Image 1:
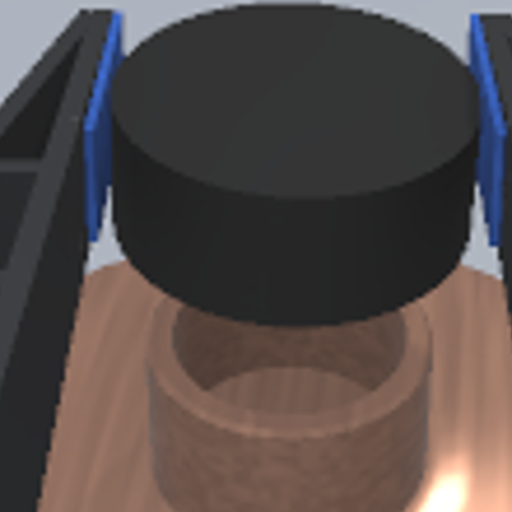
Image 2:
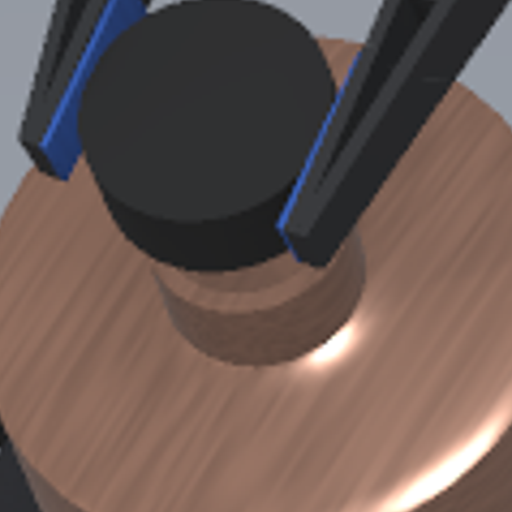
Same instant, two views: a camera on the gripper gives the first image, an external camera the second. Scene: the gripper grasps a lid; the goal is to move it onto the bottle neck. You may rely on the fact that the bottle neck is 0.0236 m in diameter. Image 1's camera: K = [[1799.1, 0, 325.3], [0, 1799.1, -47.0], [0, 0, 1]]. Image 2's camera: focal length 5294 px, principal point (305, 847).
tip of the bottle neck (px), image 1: (289, 332)
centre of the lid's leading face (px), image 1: (292, 215)
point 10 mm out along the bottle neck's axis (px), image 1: (290, 234)
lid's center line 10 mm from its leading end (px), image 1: (296, 108)
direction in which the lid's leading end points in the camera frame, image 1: [-0.04, 0.89, 0.45]
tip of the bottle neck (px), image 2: (245, 218)
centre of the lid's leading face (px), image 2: (226, 161)
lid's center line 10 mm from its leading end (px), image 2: (207, 114)
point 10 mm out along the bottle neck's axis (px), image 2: (229, 171)
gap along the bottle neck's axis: 12 mm
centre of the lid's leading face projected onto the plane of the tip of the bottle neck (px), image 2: (245, 217)
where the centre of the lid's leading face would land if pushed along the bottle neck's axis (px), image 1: (290, 333)
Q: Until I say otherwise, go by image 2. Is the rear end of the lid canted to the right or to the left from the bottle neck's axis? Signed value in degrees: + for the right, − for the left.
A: -2
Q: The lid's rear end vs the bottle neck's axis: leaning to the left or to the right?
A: left
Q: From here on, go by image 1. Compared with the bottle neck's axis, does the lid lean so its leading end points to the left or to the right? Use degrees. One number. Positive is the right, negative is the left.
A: -1
